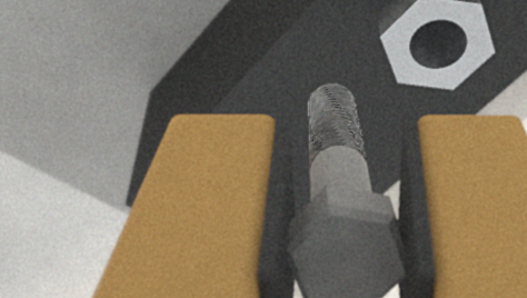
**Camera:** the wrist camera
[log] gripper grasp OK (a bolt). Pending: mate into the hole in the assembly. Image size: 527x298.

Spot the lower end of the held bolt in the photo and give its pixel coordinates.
(331,105)
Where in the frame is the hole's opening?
(438,44)
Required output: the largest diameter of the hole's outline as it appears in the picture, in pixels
59 px
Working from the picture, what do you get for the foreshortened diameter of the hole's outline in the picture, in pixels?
48 px
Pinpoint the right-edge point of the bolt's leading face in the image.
(355,101)
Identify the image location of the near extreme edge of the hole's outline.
(435,19)
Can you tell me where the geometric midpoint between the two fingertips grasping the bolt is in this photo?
(346,188)
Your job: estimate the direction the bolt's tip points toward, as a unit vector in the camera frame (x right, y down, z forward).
[-0.06, -0.38, 0.92]
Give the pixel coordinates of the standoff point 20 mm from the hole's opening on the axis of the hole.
(463,144)
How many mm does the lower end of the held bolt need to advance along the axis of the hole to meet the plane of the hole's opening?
7.5 mm
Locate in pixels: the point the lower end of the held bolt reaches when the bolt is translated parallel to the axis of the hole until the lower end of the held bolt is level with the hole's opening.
(329,70)
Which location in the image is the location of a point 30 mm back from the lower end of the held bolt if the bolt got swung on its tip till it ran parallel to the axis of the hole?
(343,294)
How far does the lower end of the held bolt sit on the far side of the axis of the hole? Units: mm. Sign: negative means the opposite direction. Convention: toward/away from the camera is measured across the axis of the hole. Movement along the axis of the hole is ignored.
+1.3
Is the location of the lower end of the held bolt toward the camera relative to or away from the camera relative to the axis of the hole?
away
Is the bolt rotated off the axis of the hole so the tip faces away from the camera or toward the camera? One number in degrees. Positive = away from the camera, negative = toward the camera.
+17
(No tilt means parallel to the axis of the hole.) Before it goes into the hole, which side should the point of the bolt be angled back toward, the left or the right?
It should be angled back toward the right.
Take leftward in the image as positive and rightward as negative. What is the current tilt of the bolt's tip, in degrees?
3°
